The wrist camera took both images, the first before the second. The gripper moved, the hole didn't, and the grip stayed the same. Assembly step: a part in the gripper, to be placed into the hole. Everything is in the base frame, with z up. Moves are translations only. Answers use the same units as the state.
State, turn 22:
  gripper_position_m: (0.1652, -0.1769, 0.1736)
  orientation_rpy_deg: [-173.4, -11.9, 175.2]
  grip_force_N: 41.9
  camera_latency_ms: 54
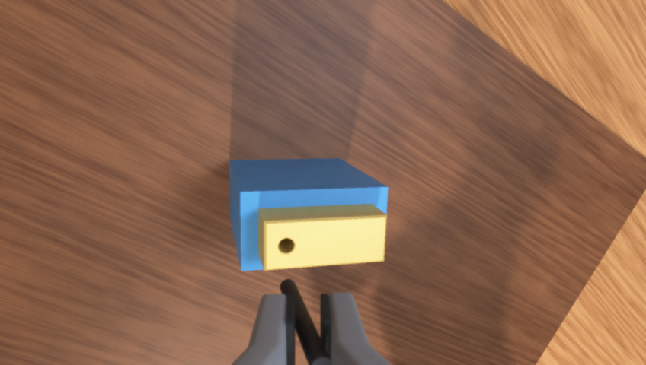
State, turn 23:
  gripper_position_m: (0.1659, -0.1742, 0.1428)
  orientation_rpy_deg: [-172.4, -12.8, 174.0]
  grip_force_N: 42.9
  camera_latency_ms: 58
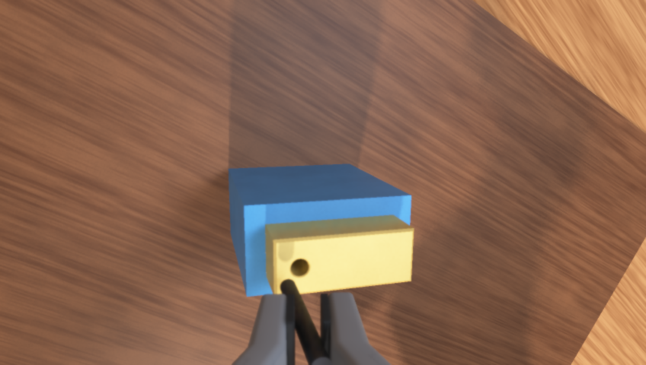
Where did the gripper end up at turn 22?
(0.1652, -0.1769, 0.1736)
